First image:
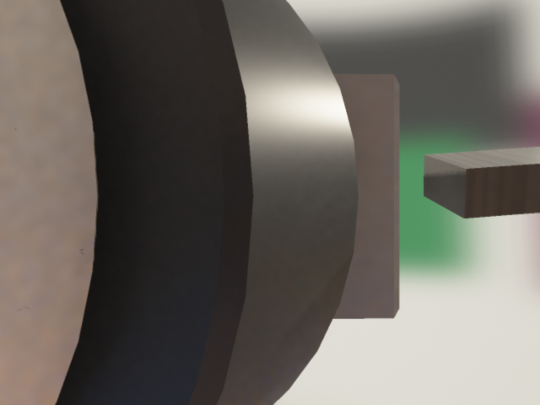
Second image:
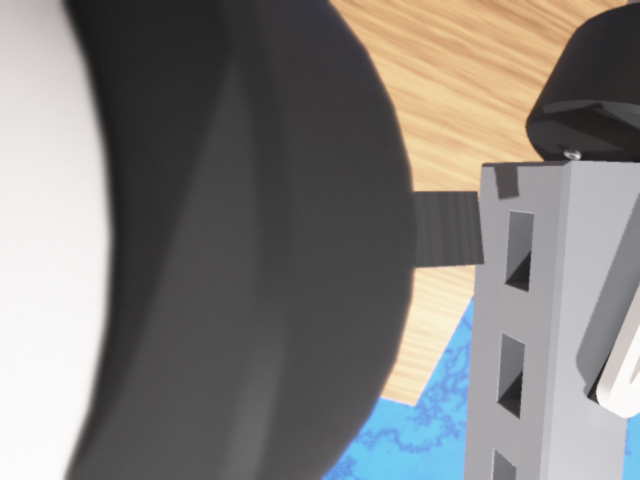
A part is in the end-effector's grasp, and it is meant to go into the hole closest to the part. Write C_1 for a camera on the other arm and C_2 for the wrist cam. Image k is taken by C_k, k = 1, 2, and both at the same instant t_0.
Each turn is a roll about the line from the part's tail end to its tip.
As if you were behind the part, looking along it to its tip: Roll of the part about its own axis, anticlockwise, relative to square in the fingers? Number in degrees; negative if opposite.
6
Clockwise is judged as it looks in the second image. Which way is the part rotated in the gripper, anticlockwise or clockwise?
anticlockwise
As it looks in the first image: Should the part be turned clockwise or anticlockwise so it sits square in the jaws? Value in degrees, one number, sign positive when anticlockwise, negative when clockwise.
6
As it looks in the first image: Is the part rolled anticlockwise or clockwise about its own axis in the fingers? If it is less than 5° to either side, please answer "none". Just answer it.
clockwise
